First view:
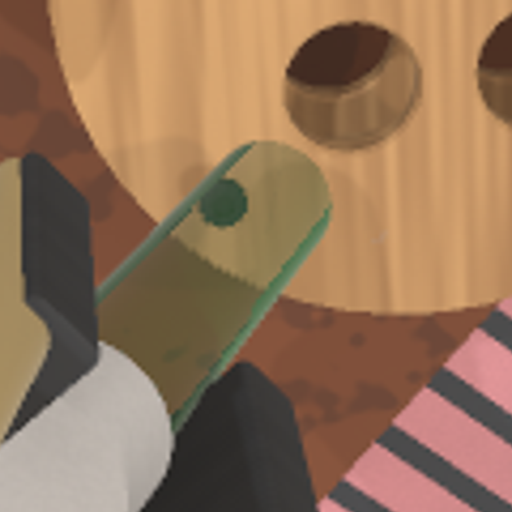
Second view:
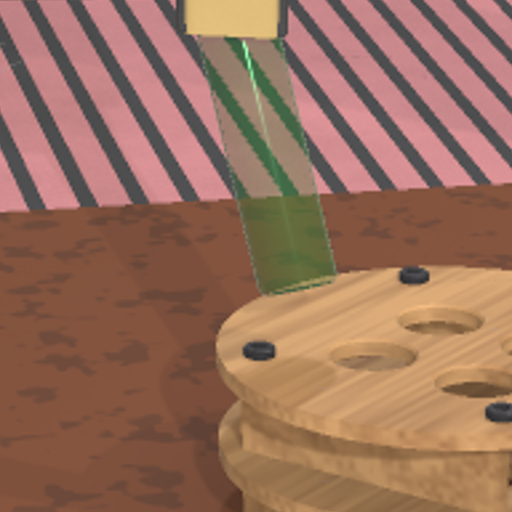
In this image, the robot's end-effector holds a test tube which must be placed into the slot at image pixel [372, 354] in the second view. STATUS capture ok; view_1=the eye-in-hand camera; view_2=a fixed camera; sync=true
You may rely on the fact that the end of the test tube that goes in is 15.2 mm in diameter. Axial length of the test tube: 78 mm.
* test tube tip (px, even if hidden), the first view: [272, 199]
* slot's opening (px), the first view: [350, 89]
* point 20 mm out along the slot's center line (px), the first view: [371, 151]
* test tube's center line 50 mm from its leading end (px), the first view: [135, 359]
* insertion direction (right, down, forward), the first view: [-0.03, -0.51, 0.86]
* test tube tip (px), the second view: [299, 288]
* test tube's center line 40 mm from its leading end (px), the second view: [249, 81]
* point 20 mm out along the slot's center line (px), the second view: [372, 256]
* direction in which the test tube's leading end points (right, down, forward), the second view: [0.19, 0.96, 0.21]
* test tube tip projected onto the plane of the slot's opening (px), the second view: [300, 353]
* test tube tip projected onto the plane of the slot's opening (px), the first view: [263, 156]
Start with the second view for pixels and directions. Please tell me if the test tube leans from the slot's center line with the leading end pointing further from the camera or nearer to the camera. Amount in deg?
nearer, 17°
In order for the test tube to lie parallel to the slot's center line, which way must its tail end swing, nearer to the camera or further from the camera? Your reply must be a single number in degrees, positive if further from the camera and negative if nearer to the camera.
-17
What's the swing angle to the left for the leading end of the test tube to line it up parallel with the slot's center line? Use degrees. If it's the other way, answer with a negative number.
13
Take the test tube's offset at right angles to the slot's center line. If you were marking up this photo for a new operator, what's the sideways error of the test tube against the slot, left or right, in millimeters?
Left, 13.8 mm
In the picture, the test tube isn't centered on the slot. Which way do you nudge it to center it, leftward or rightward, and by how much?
Rightward, 13.8 mm
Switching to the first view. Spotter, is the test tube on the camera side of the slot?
No
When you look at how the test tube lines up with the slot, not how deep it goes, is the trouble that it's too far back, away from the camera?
Yes
